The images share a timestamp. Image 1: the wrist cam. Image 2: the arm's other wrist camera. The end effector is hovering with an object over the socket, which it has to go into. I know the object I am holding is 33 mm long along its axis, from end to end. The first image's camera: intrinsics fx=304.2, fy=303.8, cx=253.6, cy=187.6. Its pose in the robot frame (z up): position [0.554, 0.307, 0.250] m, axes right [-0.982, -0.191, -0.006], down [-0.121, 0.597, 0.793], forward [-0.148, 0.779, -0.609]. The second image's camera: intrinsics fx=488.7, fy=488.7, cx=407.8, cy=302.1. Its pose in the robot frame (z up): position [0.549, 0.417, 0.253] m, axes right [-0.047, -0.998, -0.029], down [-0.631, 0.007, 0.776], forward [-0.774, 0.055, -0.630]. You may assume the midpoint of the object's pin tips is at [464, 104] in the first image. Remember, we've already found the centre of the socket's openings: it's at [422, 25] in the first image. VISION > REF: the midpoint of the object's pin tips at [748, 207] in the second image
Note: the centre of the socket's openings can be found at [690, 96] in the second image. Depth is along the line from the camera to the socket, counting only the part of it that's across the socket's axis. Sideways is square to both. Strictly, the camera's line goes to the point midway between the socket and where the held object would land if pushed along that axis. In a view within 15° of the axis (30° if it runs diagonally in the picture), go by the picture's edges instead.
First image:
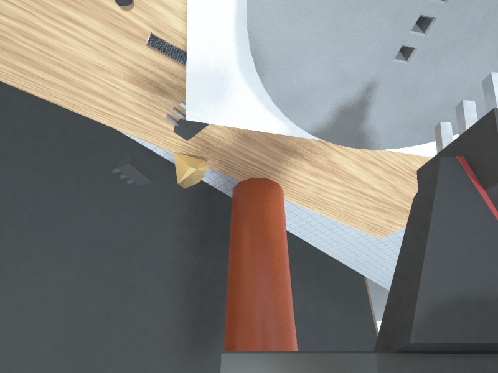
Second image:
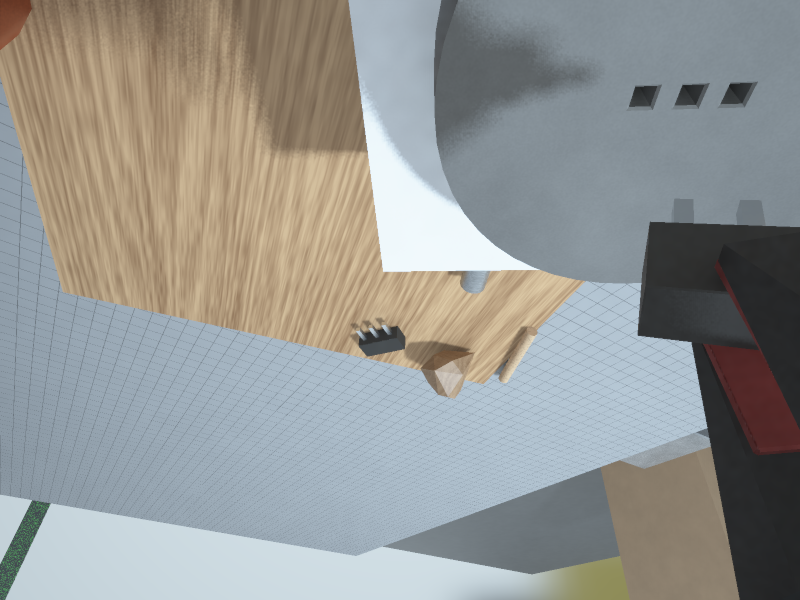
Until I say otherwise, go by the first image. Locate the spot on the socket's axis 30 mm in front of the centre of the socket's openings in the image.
[453, 68]

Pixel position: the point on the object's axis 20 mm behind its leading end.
[472, 163]

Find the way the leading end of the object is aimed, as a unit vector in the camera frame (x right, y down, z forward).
[0.12, -0.93, 0.34]

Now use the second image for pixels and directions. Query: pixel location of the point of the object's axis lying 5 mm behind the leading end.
[750, 221]

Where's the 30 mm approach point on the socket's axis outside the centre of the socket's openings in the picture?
[734, 164]

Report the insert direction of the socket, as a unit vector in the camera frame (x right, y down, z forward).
[0.03, -0.78, 0.63]

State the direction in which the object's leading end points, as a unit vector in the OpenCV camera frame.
[0.35, -0.70, 0.62]

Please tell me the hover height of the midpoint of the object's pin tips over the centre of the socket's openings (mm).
44.9 mm

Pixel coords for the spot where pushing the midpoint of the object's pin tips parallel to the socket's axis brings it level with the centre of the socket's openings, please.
[678, 96]

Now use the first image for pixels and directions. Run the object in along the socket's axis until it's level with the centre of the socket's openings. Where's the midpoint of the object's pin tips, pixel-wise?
[417, 33]

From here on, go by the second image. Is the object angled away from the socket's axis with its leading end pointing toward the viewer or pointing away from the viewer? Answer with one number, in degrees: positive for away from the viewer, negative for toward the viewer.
15

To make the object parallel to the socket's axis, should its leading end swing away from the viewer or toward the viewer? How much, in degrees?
toward, 15°

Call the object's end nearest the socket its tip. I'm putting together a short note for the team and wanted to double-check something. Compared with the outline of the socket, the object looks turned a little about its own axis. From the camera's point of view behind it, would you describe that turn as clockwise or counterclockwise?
Counterclockwise

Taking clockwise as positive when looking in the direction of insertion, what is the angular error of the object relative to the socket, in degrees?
-11°

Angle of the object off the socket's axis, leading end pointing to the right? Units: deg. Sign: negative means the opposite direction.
11

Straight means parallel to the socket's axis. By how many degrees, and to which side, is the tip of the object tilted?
11° to the right

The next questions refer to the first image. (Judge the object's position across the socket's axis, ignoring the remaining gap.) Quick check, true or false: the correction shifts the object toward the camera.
True

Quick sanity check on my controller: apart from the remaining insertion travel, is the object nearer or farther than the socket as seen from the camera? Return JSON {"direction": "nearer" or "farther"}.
{"direction": "farther"}
